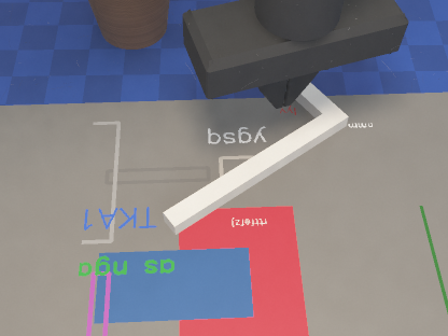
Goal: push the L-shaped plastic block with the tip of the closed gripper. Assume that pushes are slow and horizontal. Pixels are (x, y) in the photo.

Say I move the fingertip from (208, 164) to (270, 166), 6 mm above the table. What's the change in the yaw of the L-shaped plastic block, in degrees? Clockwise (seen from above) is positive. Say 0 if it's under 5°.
-14
